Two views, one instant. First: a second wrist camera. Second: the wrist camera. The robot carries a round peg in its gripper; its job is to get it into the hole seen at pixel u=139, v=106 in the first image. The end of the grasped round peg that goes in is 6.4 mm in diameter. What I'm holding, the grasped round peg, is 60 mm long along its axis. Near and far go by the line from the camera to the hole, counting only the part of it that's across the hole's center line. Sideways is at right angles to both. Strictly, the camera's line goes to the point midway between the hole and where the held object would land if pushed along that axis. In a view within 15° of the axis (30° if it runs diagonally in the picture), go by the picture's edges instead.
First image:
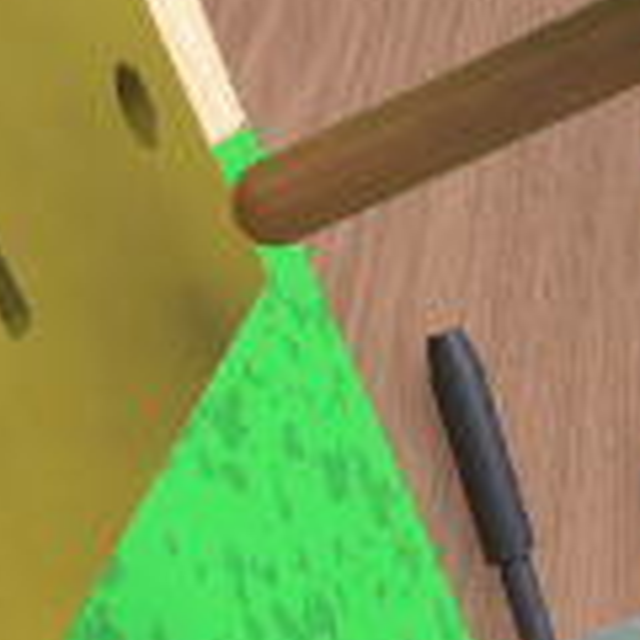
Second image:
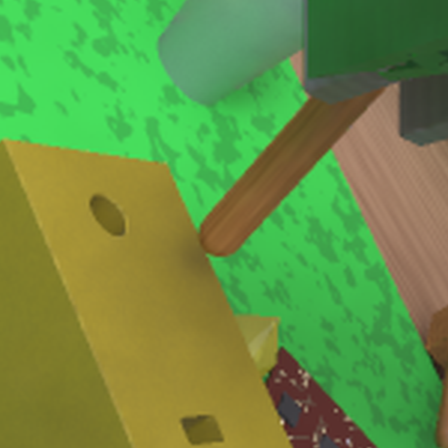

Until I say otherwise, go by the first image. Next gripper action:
Tilt the round peg's rear end 4° down in the image and 8° towards the camera, pivoting on its leading end. Move the round peg 10.3 mm up in the image and 7.7 mm away from the camera. Then guide it straight in.
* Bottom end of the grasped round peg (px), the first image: (236, 220)
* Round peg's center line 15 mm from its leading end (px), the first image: (421, 135)
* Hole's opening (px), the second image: (109, 214)
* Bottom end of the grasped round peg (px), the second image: (207, 249)
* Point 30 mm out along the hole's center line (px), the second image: (261, 79)
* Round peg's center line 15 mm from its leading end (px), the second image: (274, 174)
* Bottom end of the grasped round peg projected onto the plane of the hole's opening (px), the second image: (172, 276)
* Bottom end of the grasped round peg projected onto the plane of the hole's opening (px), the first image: (151, 252)
